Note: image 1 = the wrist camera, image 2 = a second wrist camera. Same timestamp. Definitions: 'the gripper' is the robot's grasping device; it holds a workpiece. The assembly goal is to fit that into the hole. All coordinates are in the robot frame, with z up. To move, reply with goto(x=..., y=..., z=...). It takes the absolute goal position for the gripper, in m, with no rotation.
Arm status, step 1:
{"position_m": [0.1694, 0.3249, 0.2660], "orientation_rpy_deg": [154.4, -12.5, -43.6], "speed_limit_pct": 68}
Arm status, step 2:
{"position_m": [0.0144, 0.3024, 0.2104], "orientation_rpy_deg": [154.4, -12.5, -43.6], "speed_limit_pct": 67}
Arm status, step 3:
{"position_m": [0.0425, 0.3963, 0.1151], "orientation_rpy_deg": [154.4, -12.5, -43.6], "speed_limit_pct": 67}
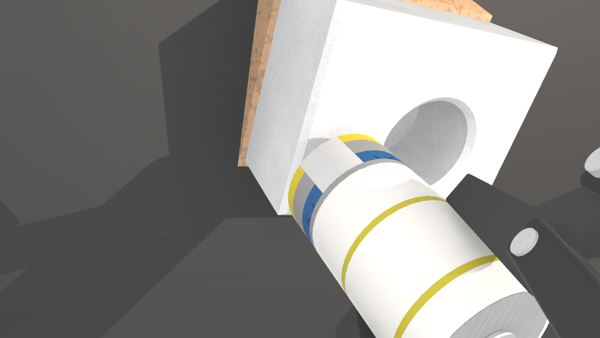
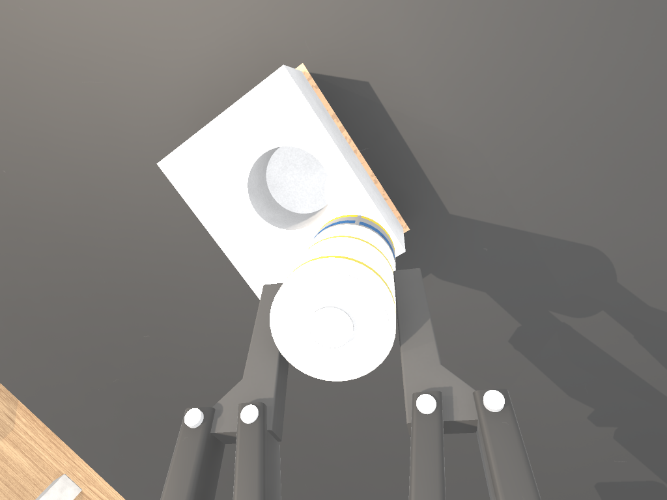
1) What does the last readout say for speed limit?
67%
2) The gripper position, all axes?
[0.0425, 0.3963, 0.1151]
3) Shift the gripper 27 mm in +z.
goto(x=0.0425, y=0.3963, z=0.1421)
